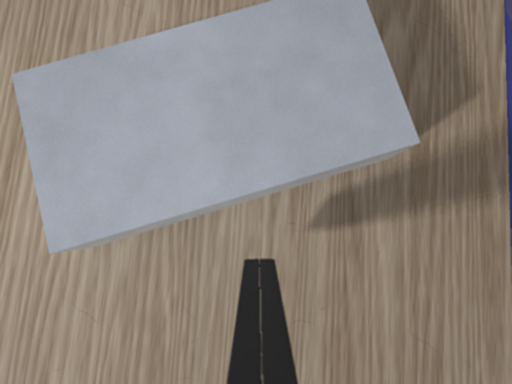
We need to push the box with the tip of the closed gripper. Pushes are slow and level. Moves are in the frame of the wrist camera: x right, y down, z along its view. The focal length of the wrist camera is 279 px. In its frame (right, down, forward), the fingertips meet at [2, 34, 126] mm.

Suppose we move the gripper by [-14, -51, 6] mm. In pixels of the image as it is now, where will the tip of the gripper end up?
[229, 154]

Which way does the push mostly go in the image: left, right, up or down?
up

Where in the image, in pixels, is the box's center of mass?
[216, 120]

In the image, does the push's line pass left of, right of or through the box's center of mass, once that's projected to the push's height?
Through it

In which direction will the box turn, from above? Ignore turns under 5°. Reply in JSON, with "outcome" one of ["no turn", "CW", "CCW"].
{"outcome": "no turn"}
